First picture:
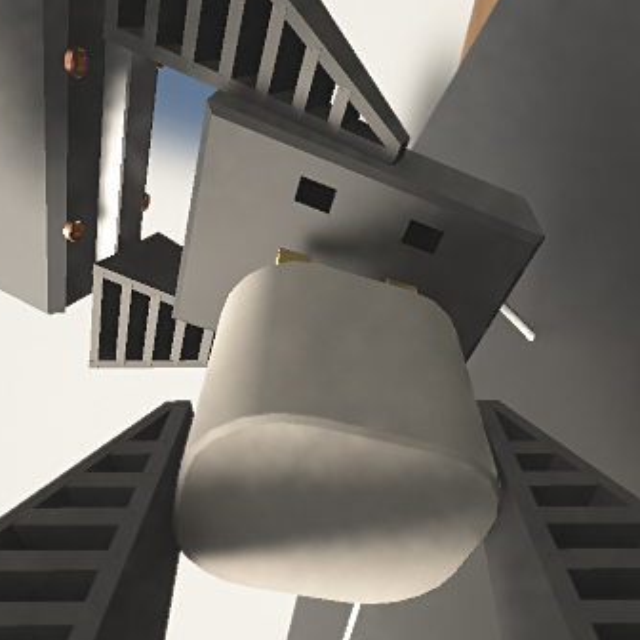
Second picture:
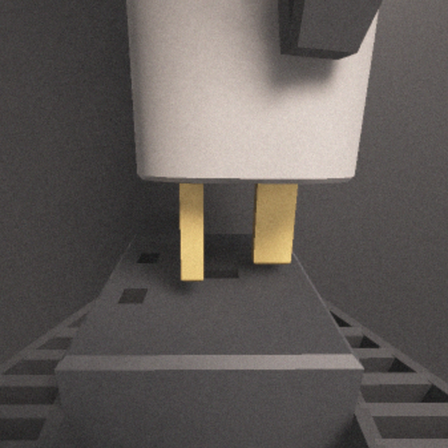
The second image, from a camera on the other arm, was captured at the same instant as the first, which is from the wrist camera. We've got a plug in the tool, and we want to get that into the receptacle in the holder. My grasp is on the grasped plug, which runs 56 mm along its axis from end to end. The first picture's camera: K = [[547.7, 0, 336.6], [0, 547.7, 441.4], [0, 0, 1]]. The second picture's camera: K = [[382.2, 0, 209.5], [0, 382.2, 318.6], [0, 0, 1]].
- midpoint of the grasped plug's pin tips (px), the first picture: (332, 314)
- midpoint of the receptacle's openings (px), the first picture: (352, 261)
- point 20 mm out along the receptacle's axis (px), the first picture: (345, 310)
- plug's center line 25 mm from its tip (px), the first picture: (333, 389)
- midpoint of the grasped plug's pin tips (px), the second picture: (236, 262)
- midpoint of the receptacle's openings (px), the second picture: (184, 274)
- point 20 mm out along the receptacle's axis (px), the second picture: (181, 180)
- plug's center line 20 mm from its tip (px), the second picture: (239, 164)
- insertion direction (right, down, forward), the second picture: [0.00, 0.88, 0.48]
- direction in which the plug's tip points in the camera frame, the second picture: [-0.01, 0.92, 0.39]
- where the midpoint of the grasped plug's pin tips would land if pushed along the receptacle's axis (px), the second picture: (235, 274)
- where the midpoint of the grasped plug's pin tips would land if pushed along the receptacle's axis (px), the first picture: (333, 308)
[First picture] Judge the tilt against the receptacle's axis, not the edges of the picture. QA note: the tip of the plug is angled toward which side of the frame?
Left
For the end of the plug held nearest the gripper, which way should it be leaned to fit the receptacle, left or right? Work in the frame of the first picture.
left
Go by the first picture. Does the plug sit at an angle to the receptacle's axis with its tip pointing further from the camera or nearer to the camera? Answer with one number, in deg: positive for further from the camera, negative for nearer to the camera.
-1.7
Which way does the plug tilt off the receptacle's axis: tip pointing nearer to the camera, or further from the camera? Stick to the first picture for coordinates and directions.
nearer
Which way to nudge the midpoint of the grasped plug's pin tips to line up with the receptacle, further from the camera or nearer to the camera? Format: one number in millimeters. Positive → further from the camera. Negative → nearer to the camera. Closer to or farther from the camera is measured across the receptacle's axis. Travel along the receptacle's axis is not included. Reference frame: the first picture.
-11.2
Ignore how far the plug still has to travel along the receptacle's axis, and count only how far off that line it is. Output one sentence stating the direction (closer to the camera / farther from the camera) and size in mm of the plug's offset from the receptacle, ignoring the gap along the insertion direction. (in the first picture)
The plug is 11.2 mm farther from the camera.
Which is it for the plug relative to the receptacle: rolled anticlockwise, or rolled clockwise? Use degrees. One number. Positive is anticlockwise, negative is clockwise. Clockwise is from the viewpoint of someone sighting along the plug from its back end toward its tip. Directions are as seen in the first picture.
1.9
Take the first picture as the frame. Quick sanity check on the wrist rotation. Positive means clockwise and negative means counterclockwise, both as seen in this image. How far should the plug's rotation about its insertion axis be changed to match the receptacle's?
1.9°
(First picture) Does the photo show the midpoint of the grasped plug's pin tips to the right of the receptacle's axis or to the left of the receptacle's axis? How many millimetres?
left, 2.3 mm
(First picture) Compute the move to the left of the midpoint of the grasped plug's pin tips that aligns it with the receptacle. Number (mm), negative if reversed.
-2.3
